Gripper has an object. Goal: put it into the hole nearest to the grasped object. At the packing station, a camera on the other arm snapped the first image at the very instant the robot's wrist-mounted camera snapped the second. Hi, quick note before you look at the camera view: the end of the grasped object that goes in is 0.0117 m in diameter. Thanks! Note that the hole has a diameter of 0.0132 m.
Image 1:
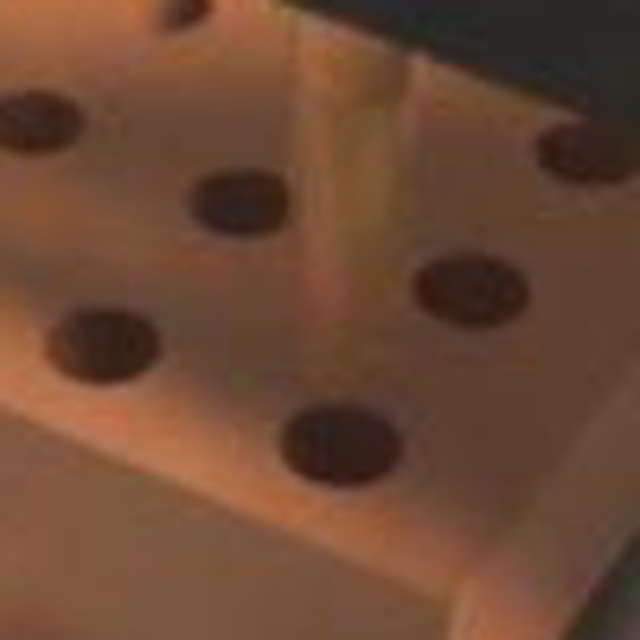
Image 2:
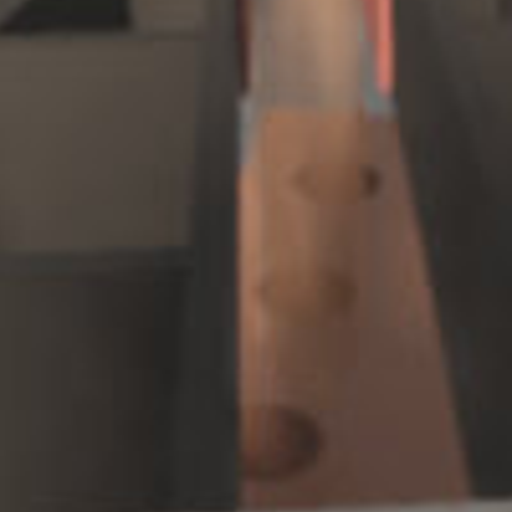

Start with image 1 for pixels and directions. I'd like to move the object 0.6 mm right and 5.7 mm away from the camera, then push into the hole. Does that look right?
Not yet. That move goes the wrong way. Swing the object's upper end 2.5° right, pivoting on its tip. Shift the object 0.6 mm right and 5.7 mm toward the camera. Then guide it straight in.
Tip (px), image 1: (339, 392)
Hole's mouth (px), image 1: (340, 445)
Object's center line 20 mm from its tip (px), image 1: (346, 231)
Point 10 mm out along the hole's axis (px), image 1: (348, 368)
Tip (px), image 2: (312, 412)
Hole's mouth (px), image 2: (265, 441)
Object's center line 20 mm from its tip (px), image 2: (310, 251)
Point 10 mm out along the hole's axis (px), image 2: (266, 363)
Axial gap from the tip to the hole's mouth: 2.1 mm
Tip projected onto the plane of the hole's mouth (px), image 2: (312, 428)
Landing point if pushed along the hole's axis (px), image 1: (338, 408)
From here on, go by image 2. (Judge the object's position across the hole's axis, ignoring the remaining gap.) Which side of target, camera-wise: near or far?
Far.
